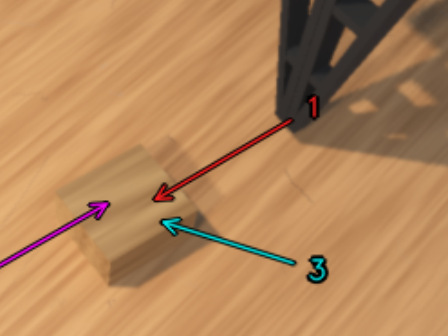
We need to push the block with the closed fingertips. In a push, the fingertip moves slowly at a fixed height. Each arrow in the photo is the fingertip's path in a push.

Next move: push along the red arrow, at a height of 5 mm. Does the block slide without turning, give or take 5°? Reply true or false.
true
